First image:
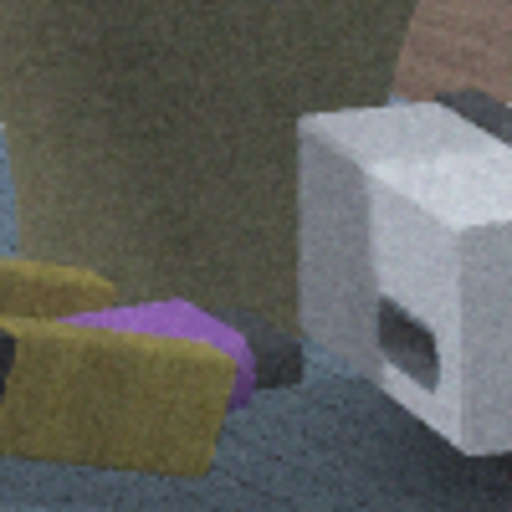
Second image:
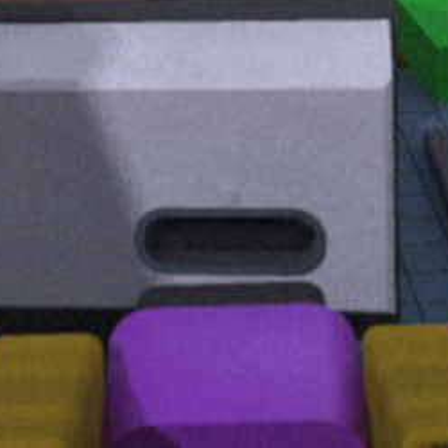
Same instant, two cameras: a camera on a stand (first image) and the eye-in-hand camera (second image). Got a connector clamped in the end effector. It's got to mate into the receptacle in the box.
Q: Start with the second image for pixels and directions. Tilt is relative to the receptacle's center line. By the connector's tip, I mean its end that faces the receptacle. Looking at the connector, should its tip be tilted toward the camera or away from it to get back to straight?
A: toward

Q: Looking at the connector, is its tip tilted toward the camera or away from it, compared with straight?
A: away

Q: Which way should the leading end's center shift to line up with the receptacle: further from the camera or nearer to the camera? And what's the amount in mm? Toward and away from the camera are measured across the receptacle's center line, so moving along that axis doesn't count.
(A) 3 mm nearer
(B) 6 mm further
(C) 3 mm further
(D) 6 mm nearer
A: C

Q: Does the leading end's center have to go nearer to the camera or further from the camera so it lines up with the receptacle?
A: Further

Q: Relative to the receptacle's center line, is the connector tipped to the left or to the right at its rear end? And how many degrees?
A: Right, 6°
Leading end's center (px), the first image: (271, 344)
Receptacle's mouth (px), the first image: (408, 342)
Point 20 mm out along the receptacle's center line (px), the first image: (254, 362)
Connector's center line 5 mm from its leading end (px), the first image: (233, 350)
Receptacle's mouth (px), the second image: (229, 241)
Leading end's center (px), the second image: (230, 306)
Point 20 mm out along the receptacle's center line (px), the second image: (212, 337)
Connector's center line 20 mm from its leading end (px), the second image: (234, 424)
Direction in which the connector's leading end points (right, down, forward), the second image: [0.01, -0.30, 0.95]
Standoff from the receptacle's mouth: 18 mm
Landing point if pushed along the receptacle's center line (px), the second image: (245, 221)
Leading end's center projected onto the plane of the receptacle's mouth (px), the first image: (413, 326)

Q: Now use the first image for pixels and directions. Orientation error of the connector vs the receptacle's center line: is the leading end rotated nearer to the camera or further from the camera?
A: Further

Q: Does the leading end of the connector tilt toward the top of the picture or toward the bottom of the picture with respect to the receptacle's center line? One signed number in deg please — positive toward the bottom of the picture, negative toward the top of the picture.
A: -2
